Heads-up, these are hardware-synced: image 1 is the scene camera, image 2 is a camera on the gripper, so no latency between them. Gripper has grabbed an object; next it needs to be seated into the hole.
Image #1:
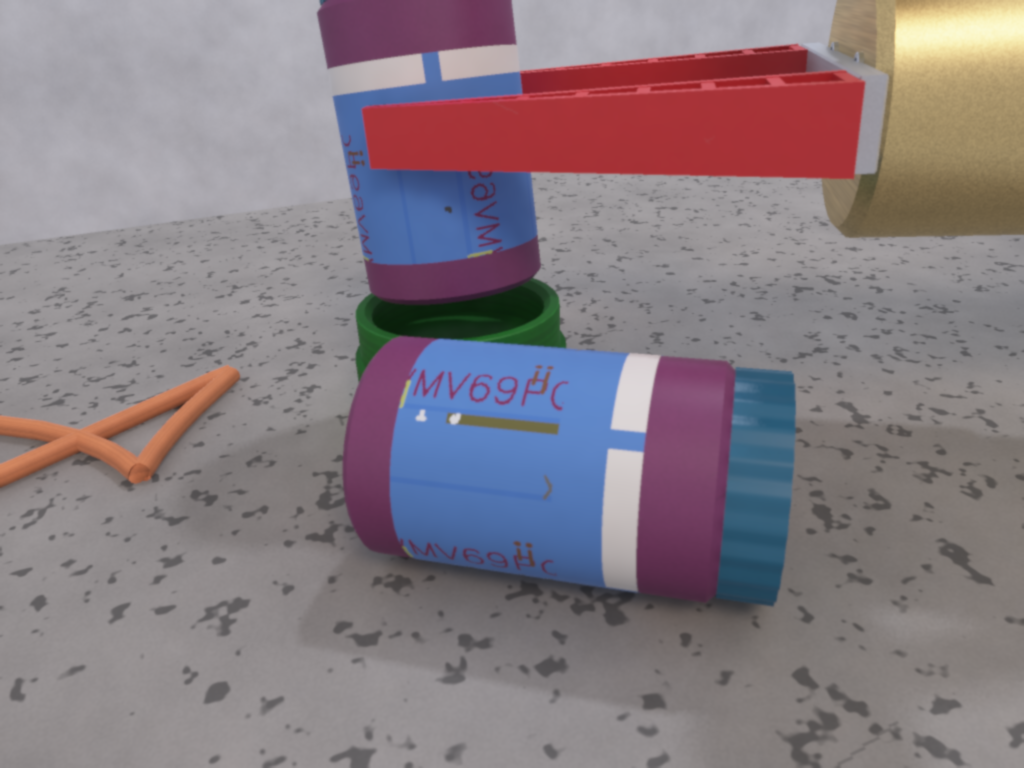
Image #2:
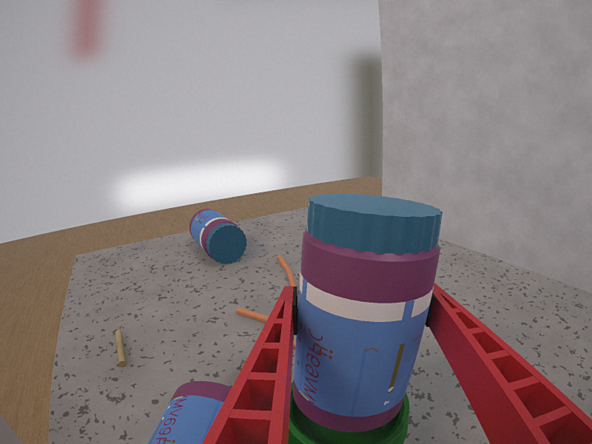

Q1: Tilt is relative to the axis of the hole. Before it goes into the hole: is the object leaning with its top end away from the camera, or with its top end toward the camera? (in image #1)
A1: away

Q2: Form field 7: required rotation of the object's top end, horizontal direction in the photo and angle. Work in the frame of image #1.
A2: Right, 4.0°

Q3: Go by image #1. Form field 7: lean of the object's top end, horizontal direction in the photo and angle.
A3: Left, 4.0°
